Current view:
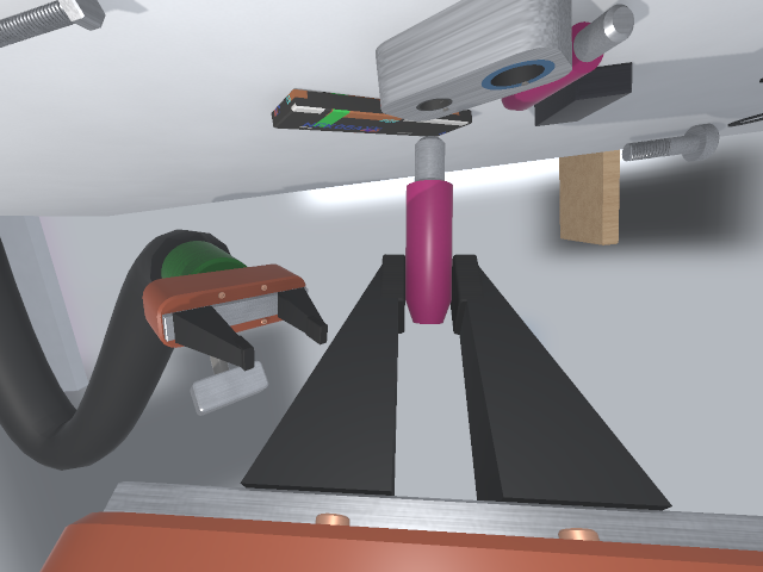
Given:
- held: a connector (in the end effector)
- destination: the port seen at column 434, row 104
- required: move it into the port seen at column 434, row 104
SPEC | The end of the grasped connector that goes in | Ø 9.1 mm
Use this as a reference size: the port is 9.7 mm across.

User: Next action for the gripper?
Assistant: Swing the connector's rear end 5° to the right and 11° away from the viewer, pivoting on its tip. Shift the connector 2.2 mm to the right and 9.1 mm away from the viewer. Then guide it straight in.
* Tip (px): (429, 140)
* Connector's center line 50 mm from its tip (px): (428, 305)
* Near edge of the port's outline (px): (434, 99)
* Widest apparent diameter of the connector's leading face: 21 px
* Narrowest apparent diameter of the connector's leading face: 9 px
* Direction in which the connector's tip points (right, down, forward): [0.01, -1.00, -0.01]
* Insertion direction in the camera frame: [-0.11, -0.98, -0.19]
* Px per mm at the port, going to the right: 3.2
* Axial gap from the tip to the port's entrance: 12.3 mm
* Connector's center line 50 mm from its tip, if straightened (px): (442, 300)
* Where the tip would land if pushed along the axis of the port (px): (426, 96)
